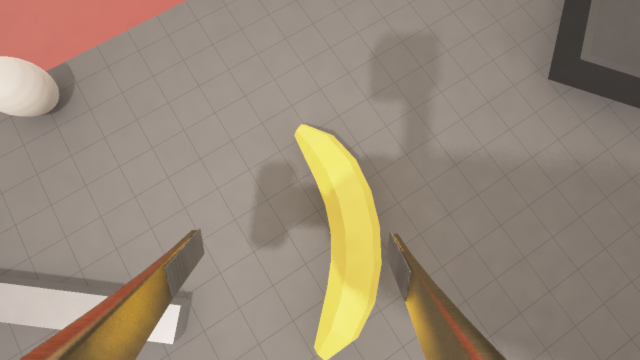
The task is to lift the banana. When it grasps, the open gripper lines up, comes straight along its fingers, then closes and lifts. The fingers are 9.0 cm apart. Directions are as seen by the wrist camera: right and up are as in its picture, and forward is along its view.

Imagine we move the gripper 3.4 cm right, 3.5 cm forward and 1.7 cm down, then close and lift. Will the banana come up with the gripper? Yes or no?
No

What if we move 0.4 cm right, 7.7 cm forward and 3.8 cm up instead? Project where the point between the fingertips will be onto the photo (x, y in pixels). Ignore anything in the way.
[309, 170]

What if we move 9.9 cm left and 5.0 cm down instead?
[92, 345]

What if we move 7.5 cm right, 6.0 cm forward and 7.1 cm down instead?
[406, 318]

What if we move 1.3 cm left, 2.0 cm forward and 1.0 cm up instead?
[276, 215]

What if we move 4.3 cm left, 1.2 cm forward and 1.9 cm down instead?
[216, 272]

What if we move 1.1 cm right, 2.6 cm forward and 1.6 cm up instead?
[318, 204]

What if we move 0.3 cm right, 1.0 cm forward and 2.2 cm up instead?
[303, 196]

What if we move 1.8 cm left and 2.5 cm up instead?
[259, 190]
